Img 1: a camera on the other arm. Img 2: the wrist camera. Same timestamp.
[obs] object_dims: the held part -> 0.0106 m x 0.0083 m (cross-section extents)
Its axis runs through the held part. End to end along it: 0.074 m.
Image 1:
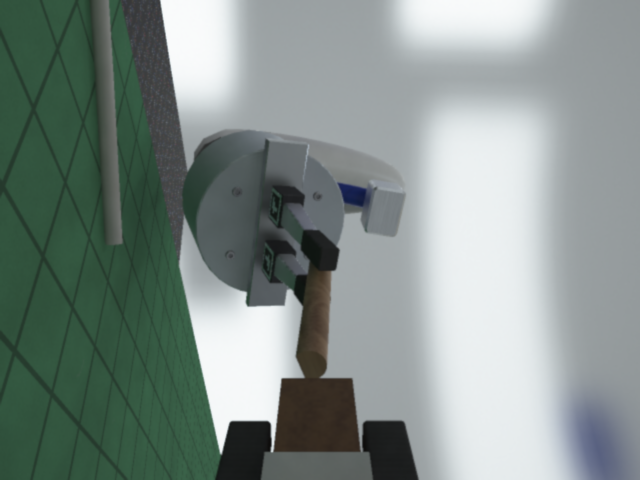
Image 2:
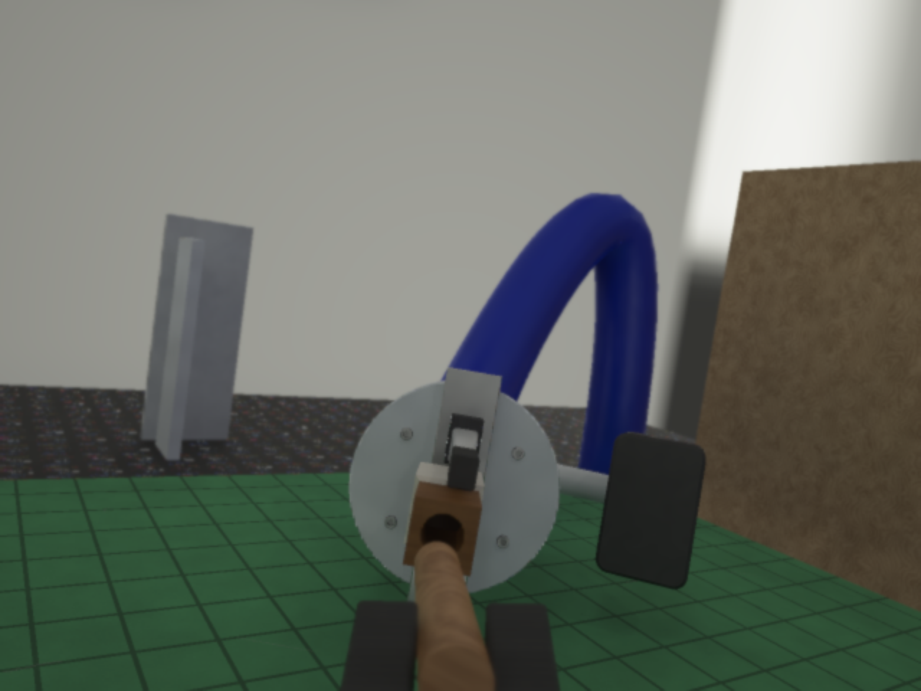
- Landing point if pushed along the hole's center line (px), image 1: (308, 409)
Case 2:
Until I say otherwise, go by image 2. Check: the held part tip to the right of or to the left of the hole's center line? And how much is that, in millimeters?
Left, 1 mm
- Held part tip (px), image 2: (436, 564)
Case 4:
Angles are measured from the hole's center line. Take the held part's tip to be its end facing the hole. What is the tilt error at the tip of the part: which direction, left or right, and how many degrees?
Left, 3.7°
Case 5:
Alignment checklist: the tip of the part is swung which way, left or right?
left
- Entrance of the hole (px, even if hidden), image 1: (316, 407)
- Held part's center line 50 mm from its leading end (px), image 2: (447, 630)
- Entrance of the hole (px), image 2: (442, 536)
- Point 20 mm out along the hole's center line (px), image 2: (440, 554)
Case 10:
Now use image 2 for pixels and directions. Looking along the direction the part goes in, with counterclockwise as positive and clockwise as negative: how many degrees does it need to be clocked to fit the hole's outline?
19.7°
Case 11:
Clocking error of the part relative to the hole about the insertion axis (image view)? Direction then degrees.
CW 19.7 deg
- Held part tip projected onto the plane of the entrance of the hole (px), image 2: (438, 543)
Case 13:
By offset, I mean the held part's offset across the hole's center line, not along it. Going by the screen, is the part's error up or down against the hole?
The error is down on the screen.
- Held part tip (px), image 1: (309, 365)
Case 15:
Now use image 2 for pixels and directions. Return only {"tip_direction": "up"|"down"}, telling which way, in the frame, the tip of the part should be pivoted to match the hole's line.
{"tip_direction": "up"}
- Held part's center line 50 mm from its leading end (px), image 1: (317, 288)
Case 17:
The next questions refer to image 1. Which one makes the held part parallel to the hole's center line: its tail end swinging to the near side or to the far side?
Far side
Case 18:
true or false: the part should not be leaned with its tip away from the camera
true
